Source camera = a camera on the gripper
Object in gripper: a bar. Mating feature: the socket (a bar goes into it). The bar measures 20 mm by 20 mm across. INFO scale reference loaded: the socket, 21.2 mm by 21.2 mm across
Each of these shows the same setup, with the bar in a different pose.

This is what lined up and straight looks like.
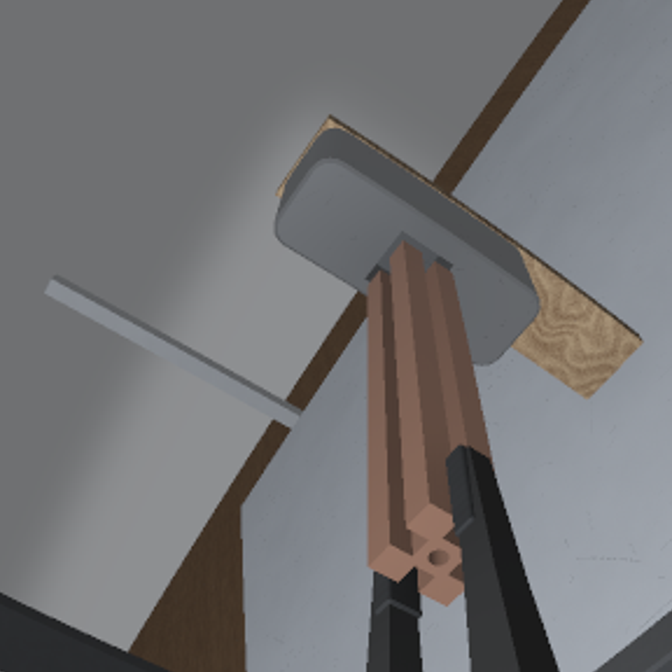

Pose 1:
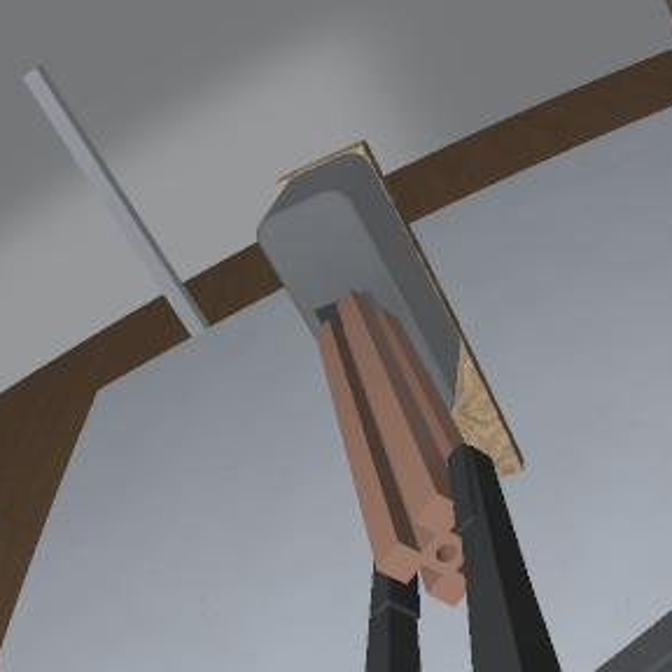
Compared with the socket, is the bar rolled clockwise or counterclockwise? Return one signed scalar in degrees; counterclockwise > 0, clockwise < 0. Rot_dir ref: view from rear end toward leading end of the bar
28.4
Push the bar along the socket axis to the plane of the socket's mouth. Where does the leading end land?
(359, 320)
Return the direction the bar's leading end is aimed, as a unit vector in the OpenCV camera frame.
[-0.14, -0.52, 0.84]
